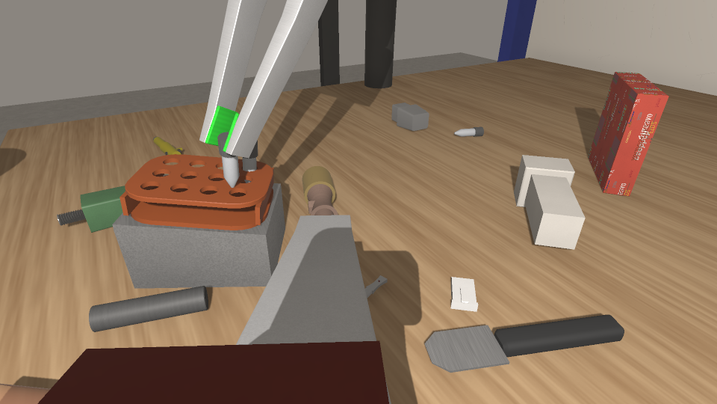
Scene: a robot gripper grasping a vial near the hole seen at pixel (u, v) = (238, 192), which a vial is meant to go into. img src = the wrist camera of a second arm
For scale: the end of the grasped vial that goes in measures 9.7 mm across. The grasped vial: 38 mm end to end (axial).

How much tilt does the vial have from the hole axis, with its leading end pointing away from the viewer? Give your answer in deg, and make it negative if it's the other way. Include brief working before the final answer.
If it were straight, the vial would be seen about 62° from end-on
It's seen about 53° from end-on
Its tail end leans 62 - 53 = 9° toward the viewer, so its leading end points away from the viewer
Final answer: 9

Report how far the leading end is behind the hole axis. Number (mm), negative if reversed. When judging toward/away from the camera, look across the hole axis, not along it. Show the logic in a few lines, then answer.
Leading end at [232, 186], hole at [238, 192]
Gap along the axis ≈ 0.3 mm
Pushed straight in, it lands at [232, 187]
Its miss has a component of 5.5 px away from the viewer
Scale that way ≈ 0.73 px/mm
Offset = 5.5 / 0.73 = 7.5 mm
Final answer: 7.5

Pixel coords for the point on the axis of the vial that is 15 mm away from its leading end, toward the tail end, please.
[230, 167]

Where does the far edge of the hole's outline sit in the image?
[238, 188]

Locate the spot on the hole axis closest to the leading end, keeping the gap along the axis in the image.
[238, 191]
